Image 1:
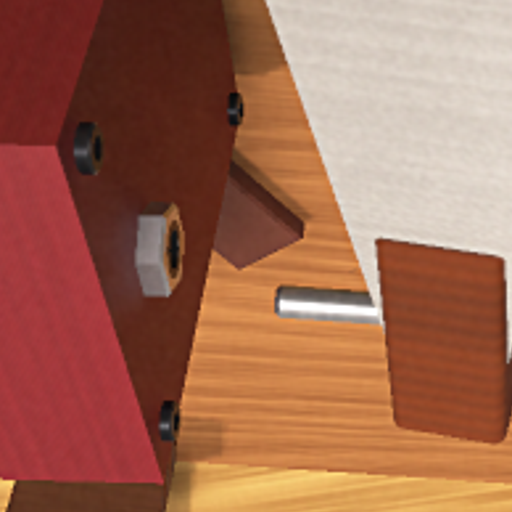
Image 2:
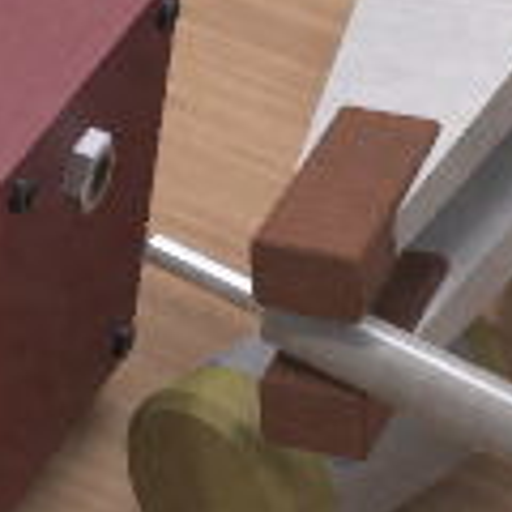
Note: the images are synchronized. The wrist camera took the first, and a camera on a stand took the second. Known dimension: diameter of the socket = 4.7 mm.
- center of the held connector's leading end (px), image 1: [275, 300]
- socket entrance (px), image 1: [174, 249]
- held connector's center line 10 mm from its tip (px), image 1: [358, 306]
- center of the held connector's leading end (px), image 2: [149, 244]
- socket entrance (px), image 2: [100, 176]
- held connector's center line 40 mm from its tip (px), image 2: [440, 389]
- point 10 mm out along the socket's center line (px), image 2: [173, 203]
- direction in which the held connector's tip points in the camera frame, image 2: [-0.78, -0.37, 0.51]
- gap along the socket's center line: 10.7 mm
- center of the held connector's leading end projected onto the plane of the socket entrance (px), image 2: [70, 215]
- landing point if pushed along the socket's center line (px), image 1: [187, 298]

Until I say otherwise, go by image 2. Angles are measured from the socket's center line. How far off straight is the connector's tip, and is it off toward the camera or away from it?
4°, away from the camera

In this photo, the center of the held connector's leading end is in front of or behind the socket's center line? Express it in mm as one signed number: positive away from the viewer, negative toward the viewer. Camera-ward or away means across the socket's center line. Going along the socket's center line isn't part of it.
-6.9

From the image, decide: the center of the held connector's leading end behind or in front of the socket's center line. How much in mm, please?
in front, 6.9 mm
